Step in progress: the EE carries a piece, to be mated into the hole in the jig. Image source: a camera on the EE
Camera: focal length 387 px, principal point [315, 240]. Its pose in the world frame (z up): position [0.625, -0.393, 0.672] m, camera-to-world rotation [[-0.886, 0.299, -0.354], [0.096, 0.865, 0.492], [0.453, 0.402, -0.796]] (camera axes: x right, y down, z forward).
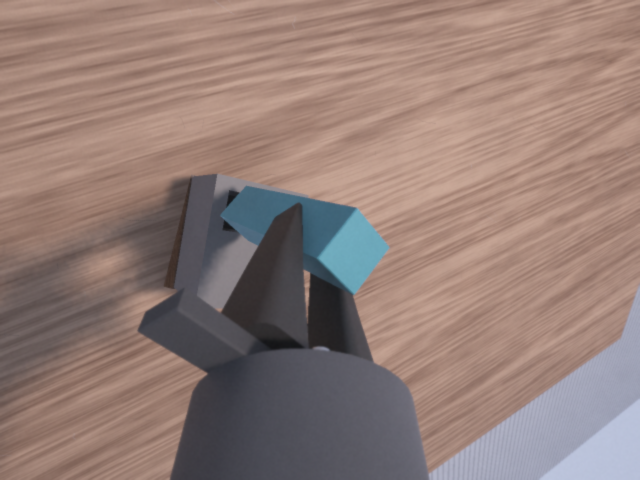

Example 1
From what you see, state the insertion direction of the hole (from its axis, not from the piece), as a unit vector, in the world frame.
[0.14, 0.27, -0.95]
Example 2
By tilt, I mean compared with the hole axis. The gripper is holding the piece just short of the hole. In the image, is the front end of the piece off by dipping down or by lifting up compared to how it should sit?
up
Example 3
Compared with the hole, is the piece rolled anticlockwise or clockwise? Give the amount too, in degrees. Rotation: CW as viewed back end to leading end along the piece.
31° clockwise
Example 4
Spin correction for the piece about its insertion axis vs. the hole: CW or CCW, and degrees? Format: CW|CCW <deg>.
CCW 31
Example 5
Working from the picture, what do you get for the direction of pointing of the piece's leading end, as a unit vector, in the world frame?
[0.10, 0.19, -0.98]
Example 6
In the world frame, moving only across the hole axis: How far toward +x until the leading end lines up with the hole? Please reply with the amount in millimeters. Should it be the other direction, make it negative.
-2.7
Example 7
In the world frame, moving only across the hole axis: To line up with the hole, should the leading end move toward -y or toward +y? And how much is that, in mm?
1.6 mm +y
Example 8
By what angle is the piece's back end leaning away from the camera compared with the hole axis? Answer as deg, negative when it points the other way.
0
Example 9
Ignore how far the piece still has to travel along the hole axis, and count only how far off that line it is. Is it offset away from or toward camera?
Toward
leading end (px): [246, 213]
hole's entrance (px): [244, 213]
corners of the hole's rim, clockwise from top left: [229, 190], [265, 197], [259, 235], [222, 230]
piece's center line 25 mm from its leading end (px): [265, 220]
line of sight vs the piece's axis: 23°
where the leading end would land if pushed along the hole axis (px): [239, 212]
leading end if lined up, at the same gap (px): [251, 214]
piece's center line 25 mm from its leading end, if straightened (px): [266, 216]
